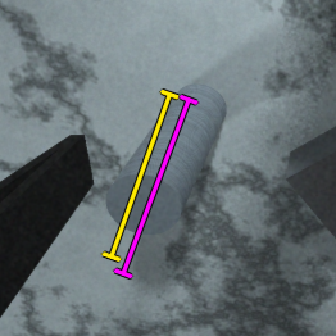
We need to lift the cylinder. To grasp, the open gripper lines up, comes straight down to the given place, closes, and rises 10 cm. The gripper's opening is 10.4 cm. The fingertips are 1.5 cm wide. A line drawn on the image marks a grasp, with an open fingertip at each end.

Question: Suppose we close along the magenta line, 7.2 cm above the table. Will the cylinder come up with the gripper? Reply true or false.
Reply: true
